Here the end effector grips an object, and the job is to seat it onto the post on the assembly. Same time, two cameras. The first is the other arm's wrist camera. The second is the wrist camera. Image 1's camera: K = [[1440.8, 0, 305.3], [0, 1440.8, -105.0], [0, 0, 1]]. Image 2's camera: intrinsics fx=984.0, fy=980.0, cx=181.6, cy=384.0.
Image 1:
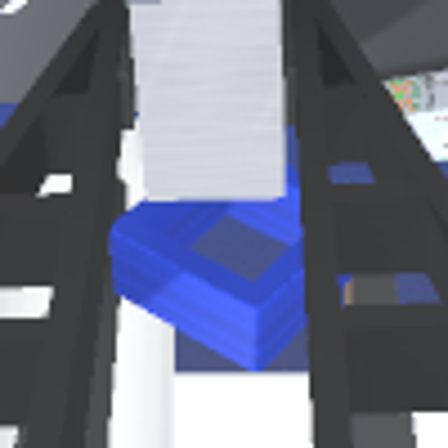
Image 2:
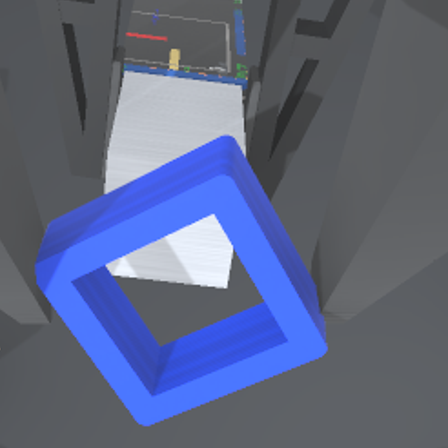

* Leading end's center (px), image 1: (239, 214)
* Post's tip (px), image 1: (217, 155)
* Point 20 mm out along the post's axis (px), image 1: (223, 265)
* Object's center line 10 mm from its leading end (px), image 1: (238, 268)
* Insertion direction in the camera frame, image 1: [-0.01, -0.88, -0.48]
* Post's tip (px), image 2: (169, 223)
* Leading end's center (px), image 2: (187, 264)
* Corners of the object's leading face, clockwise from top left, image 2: (44, 223), (231, 130), (326, 303), (150, 376)
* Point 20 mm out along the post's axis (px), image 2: (163, 301)
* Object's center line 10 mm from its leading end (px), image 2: (181, 305)
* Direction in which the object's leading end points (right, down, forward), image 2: [0.07, -0.59, 0.80]
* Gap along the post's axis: 11 mm
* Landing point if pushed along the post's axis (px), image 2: (188, 225)
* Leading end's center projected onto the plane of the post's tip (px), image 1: (236, 154)
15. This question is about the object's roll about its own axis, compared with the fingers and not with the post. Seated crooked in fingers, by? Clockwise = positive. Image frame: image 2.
-29°
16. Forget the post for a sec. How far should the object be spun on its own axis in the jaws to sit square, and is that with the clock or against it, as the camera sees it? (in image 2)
29 degrees with the clock
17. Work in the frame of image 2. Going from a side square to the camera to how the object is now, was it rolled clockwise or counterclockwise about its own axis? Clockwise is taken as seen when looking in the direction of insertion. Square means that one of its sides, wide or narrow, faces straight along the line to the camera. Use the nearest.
Counterclockwise
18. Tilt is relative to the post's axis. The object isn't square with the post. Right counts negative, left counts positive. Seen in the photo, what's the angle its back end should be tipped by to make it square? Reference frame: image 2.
-3°
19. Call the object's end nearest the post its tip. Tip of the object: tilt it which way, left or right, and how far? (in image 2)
3° to the left
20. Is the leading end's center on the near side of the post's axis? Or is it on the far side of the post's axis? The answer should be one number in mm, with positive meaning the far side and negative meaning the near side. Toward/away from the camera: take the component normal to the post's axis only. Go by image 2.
0
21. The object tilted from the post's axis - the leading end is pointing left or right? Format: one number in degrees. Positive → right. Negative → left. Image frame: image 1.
3
